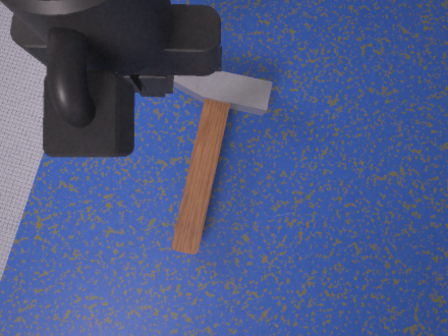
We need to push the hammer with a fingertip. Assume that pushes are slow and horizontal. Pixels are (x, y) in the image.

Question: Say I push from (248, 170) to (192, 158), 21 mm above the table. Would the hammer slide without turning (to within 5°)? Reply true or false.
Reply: false
